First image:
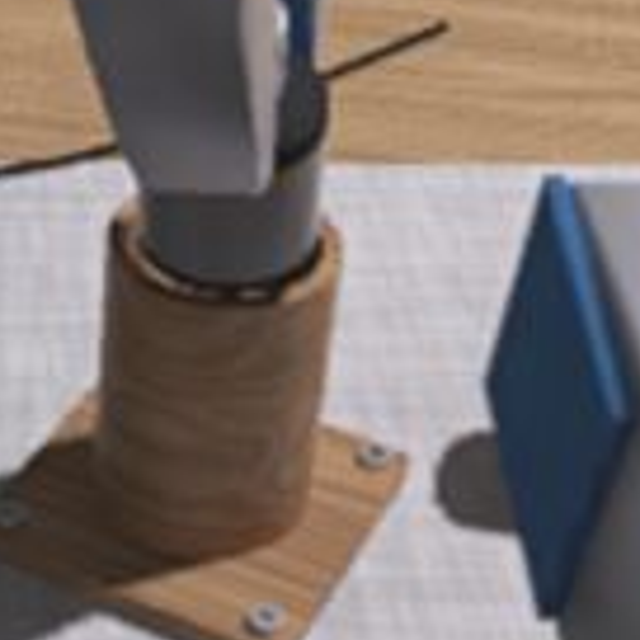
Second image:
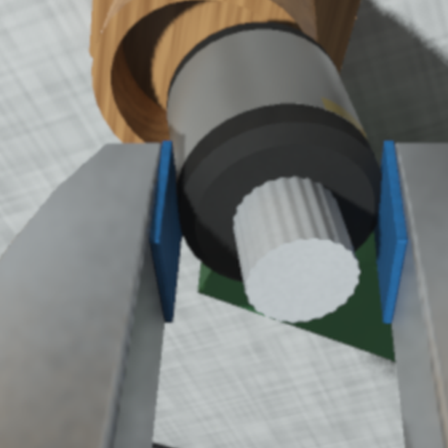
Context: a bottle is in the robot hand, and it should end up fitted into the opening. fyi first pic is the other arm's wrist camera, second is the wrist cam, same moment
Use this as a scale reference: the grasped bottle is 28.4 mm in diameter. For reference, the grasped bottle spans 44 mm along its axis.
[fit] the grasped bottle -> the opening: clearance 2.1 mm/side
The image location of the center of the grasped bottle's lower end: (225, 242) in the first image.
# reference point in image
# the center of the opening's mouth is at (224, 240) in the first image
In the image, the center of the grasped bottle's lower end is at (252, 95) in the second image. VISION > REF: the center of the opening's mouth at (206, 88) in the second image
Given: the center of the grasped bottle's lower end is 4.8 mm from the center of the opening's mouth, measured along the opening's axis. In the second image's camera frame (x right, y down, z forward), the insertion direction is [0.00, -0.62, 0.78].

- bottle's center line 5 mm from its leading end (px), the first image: (226, 219)
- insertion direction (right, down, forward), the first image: [-0.01, 0.82, 0.58]
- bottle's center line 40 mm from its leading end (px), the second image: (297, 259)
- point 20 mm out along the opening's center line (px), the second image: (197, 156)
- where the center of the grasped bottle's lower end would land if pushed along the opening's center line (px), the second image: (253, 80)
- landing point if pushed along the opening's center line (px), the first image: (222, 267)

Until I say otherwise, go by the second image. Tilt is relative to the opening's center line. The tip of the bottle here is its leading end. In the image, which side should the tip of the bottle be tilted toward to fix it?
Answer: Right

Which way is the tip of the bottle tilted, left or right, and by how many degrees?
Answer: Left, 9 degrees

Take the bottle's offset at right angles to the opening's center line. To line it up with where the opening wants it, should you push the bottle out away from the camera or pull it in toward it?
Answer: Push out

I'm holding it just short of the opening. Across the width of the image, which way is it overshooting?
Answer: To the right.

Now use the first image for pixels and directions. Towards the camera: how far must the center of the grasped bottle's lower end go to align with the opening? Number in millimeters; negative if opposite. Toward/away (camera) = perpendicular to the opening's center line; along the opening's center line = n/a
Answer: -8.1

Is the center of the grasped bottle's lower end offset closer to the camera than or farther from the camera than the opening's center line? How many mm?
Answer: closer, 8.1 mm
